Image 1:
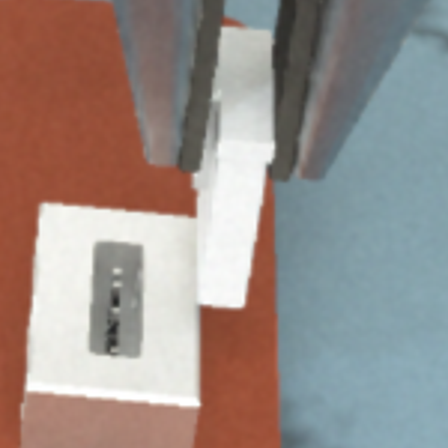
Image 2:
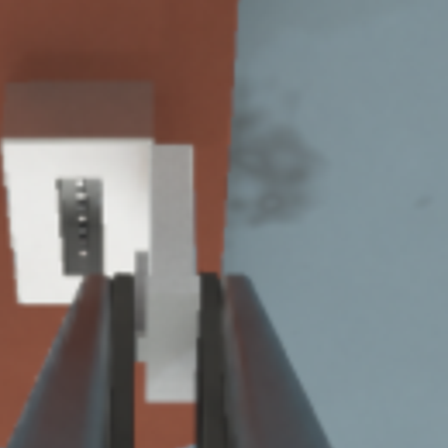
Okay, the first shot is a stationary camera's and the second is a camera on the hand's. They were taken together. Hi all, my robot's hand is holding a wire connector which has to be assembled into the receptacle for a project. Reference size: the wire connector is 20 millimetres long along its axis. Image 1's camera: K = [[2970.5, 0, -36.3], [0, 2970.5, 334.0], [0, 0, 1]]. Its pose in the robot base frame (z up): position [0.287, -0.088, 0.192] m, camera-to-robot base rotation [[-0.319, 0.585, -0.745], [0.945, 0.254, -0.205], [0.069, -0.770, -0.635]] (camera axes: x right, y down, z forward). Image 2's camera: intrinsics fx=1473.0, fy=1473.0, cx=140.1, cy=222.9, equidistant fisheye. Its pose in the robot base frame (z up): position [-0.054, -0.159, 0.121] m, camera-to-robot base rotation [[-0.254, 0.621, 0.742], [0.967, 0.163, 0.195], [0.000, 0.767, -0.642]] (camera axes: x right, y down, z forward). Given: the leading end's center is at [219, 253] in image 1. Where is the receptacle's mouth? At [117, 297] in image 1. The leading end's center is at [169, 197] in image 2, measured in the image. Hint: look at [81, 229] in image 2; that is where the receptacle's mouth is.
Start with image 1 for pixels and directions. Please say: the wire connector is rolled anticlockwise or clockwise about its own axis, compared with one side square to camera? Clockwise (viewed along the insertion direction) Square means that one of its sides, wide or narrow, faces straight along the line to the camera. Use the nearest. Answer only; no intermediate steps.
Anticlockwise
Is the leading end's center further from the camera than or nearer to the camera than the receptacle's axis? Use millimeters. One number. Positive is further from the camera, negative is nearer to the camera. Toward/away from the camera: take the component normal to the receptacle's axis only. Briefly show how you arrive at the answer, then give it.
Image 1: leading end at [219, 253], receptacle at [117, 297]
Image 2: leading end at [169, 197], receptacle at [81, 229]
Let g be the gap along the axis, d the offset away from image 1's camera, and s the offset to the right in image 1
s ≈ 9.1 mm
In image 1 it looks 5.5 mm out along the axis: 0.78 g + 0.62 d - 0.01 s = 5.5
In image 2 it looks -3.8 mm out along the axis: 0.77 g - 0.64 d + 0.01 s = -3.8
Solving: g = 1.2 mm, d = 7.5 mm
So: 7.5
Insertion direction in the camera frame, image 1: [-0.07, 0.77, 0.63]
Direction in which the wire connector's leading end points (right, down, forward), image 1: [-0.07, 0.77, 0.63]
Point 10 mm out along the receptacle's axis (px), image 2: [79, 301]
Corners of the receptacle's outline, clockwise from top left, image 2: [55, 176], [102, 176], [106, 277], [62, 277]
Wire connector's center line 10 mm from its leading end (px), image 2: [170, 270]
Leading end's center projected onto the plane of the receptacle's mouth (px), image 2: [169, 188]
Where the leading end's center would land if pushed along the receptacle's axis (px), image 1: [218, 263]
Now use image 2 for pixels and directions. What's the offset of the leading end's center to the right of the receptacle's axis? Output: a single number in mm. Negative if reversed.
9.5
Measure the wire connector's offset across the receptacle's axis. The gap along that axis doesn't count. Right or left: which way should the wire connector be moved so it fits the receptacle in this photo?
left
